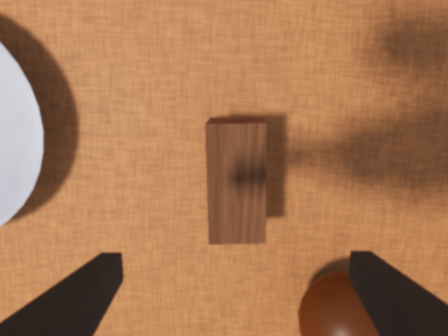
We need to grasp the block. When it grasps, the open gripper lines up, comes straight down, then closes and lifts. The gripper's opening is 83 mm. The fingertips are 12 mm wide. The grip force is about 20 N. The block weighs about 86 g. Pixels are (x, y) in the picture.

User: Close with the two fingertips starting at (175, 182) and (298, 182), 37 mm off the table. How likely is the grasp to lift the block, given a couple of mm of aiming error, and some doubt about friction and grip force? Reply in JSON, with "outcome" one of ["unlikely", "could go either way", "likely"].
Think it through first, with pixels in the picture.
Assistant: Way in: clear.
The fingers overlap it by 9 mm from their tips.
Width at the pads: 38 mm
Once gripped, the pads press on it head-on.
Weight: about 86 g
Center of mass: (236, 177), 1 mm horizontally from the middle of where it's gripped
The pads can hold that.
Answer: {"outcome": "likely"}
